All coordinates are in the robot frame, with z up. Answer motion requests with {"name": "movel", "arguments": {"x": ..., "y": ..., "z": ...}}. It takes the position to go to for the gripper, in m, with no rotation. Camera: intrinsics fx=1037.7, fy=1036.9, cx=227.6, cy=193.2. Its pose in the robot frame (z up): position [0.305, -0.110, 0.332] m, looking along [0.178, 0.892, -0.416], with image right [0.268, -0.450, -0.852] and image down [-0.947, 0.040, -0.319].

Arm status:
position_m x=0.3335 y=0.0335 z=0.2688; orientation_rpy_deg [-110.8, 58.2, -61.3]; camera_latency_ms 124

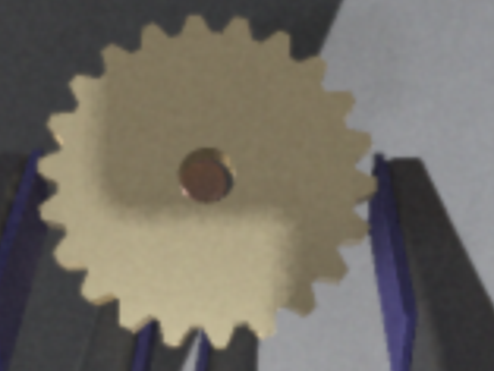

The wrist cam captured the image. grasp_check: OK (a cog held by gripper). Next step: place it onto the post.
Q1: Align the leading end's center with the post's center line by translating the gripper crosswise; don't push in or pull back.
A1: {"name": "movel", "arguments": {"x": 0.3346, "y": 0.0344, "z": 0.2704}}

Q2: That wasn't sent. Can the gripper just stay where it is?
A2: {"name": "movel", "arguments": {"x": 0.3335, "y": 0.0335, "z": 0.2688}}
